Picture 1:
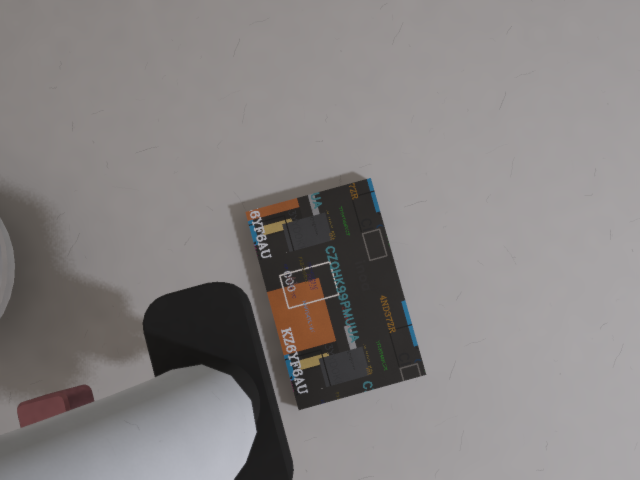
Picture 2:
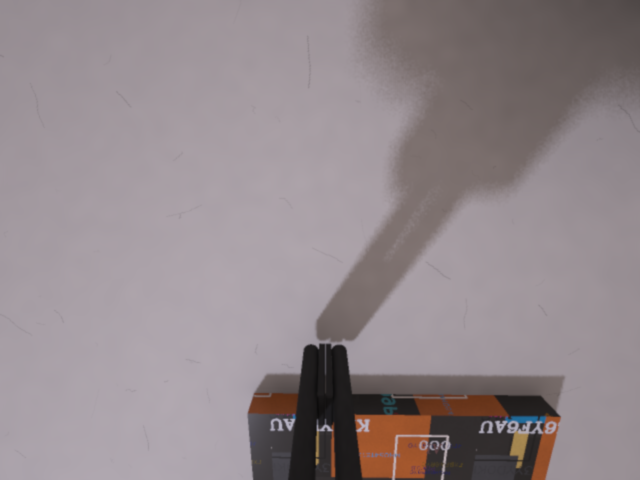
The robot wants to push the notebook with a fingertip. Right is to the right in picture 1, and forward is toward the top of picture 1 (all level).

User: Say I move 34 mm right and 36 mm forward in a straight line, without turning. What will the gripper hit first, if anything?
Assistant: The notebook
